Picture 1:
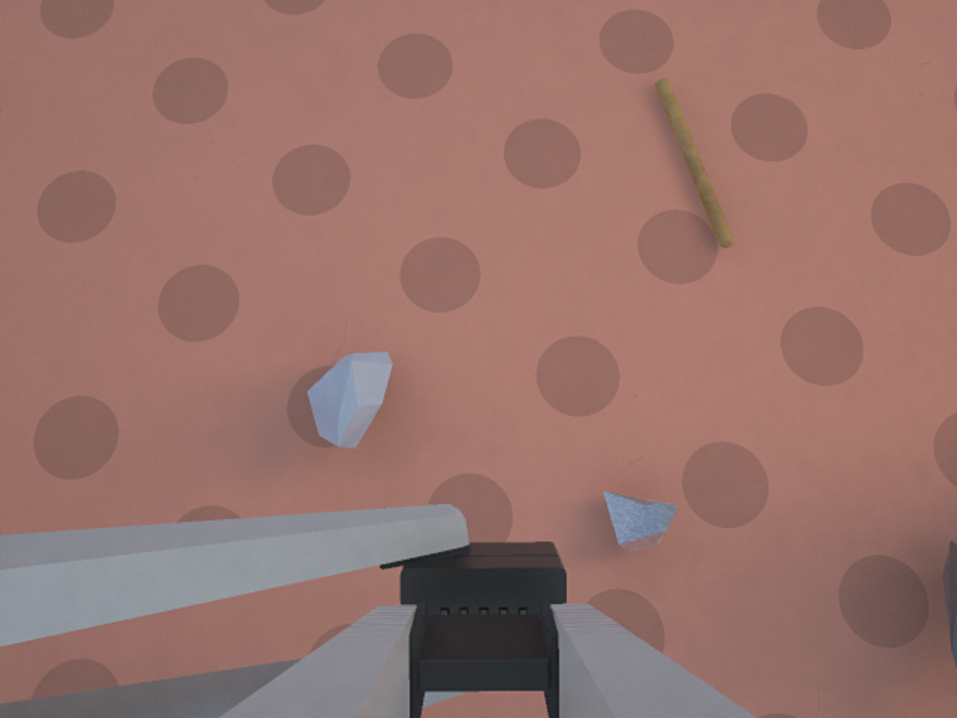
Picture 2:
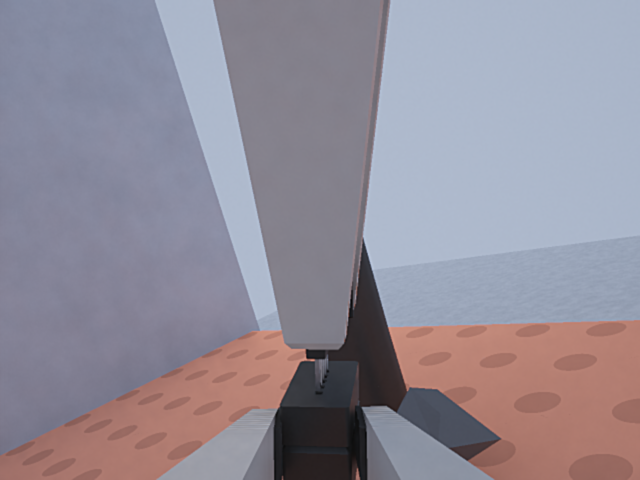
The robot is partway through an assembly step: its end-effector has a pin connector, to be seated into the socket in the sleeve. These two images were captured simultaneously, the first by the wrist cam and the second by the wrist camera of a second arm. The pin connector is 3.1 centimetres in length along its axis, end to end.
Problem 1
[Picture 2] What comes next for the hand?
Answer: It's lined up and straight, so slide it straight in.
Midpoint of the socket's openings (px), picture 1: (483,612)
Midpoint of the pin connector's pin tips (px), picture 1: (483,613)
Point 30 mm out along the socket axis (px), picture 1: (484,672)
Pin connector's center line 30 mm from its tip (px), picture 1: (484,673)
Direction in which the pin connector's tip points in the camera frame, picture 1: [0.00, 0.01, 1.00]
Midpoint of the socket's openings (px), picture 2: (322,381)
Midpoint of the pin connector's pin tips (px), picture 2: (322,378)
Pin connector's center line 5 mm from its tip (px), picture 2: (321,359)
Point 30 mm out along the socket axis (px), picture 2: (317,260)
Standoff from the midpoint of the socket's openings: 0.7 mm
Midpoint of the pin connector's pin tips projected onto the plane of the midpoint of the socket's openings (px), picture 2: (322,381)
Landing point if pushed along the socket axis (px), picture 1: (483,612)
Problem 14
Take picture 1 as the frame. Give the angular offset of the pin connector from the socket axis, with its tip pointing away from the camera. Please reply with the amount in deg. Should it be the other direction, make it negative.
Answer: 0
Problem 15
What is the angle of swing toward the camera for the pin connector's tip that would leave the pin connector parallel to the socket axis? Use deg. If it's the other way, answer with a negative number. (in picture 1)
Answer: 0
